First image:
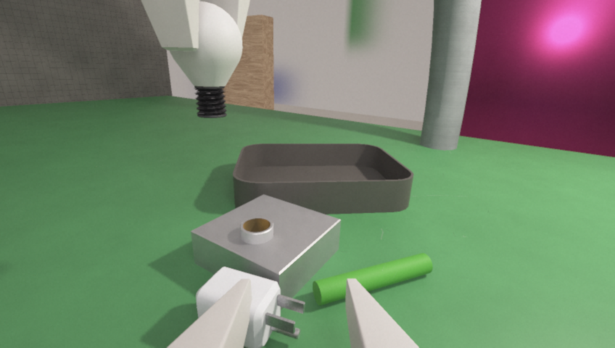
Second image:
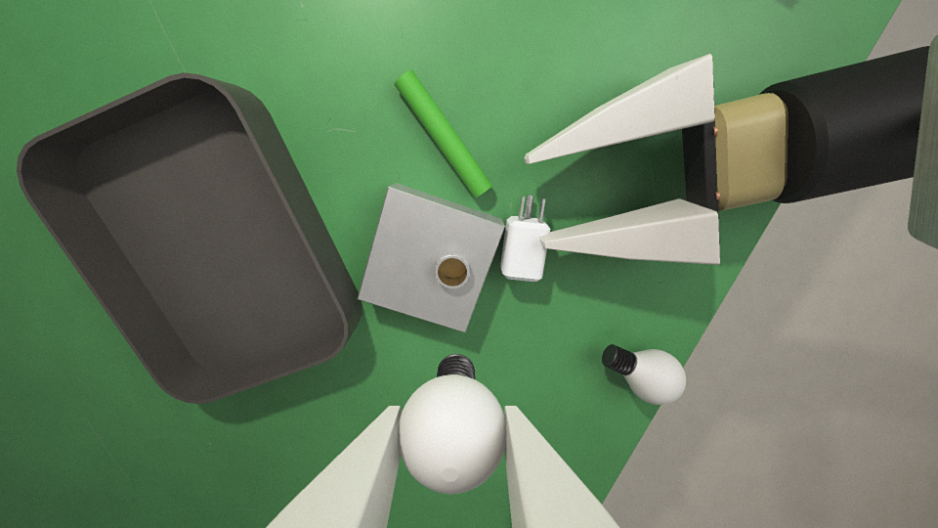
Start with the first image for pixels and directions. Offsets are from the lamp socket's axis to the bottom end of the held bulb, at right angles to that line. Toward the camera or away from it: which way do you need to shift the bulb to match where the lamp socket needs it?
Toward

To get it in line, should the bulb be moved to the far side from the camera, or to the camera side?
To the camera side, 7.3 mm.

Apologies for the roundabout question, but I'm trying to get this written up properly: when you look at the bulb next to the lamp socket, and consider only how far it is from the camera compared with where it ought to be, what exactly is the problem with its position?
It's too far from the camera

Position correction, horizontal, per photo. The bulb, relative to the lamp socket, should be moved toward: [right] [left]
Right
